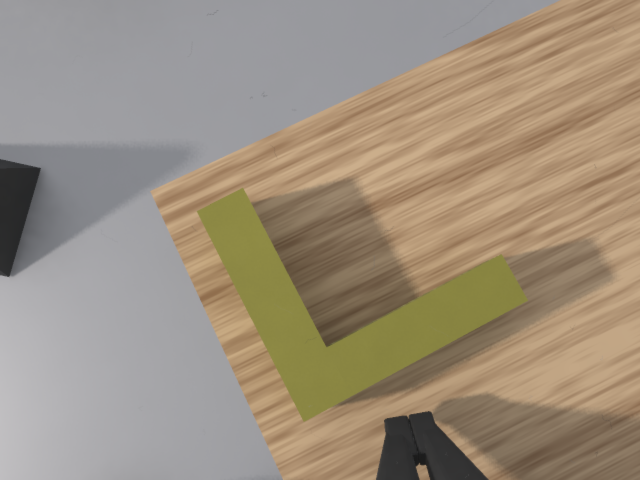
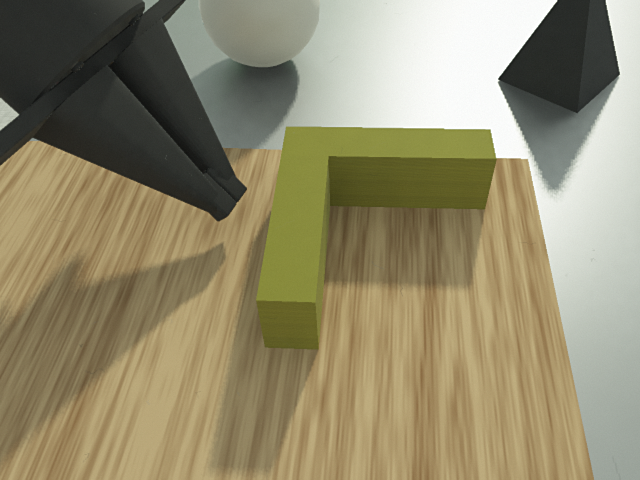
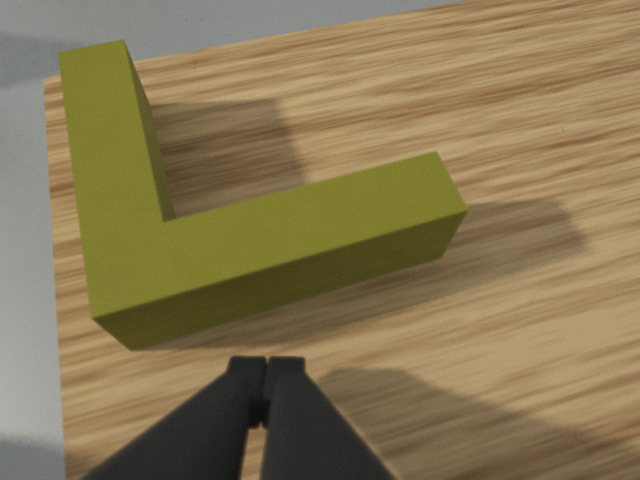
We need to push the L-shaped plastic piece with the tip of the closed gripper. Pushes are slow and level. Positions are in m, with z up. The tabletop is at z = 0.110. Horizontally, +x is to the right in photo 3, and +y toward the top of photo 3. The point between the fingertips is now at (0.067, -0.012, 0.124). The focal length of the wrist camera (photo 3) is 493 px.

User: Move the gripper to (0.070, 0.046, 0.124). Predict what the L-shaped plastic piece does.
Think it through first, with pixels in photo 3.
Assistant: The push goes from (267, 369) to (289, 177).
In photo 3, it goes mostly up.
The center of mass is at (212, 211).
The push's line passes right of the center of mass.
Pushing up, right of the center of mass, turns it counterclockwise.
Answer: It slides, and turns counterclockwise by about 25° (seen from above).
